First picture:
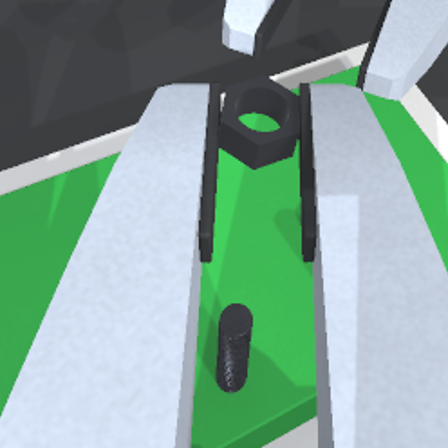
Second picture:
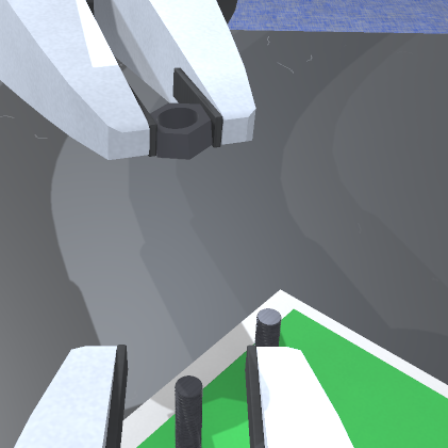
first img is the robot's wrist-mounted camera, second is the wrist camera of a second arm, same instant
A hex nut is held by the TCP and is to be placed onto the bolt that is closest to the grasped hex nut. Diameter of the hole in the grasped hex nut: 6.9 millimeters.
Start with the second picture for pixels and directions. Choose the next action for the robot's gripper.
Swing the hex nut's tail end 5° right and 2° to the far side, pivoting on its bottom. Shift the hex nut 1.6 mm right and 3.6 mm to the near side. Then slide it straight on.
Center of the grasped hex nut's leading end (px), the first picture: (256, 134)
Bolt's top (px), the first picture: (236, 319)
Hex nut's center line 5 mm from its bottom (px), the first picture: (262, 109)
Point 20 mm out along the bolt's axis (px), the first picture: (241, 257)
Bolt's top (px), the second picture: (188, 385)
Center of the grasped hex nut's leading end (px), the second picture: (180, 144)
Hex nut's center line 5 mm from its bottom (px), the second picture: (177, 118)
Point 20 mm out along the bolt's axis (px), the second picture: (189, 316)
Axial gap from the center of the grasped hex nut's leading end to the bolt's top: 56.4 mm
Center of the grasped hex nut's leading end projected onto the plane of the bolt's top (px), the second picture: (181, 372)
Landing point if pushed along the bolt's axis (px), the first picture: (237, 342)
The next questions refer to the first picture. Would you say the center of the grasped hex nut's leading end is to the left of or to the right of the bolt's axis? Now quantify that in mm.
Right, 0.5 mm
